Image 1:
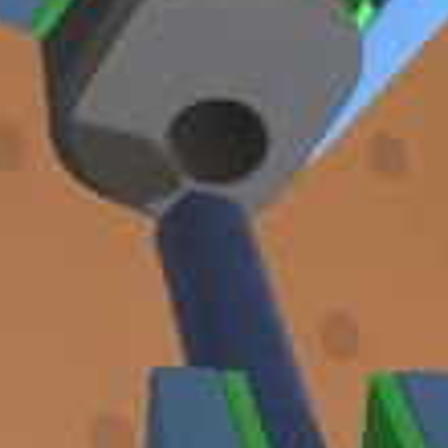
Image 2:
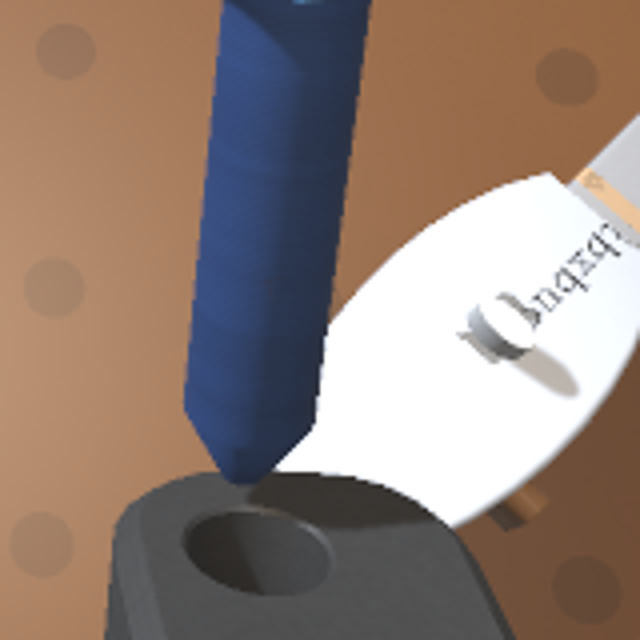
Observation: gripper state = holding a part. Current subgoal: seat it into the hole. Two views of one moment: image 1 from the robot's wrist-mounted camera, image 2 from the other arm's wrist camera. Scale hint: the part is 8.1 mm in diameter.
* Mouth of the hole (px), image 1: (215, 144)
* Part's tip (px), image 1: (194, 202)
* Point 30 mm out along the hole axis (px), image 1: (274, 379)
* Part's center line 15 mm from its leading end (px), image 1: (225, 309)
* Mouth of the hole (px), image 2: (258, 549)
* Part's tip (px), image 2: (241, 473)
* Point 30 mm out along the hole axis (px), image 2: (314, 97)
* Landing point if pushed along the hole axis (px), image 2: (238, 503)
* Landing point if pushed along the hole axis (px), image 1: (190, 187)
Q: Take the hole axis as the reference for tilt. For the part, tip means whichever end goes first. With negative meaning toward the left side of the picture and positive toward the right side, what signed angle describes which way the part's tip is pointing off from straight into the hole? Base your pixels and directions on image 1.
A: -2°
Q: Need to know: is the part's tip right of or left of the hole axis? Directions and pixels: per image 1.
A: Left
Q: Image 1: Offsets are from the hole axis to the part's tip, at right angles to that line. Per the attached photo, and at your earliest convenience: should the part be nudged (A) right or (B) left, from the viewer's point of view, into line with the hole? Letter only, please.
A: A
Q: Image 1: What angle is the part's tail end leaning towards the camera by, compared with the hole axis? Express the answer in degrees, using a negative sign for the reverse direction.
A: 1
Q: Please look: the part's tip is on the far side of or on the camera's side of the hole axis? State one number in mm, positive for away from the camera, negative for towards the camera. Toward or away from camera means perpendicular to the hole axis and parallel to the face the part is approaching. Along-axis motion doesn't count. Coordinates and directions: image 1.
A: 3.8
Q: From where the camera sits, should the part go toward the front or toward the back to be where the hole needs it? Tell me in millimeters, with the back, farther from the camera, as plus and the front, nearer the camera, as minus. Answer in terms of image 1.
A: -3.8 mm
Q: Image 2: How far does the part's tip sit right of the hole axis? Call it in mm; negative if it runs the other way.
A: -1.6
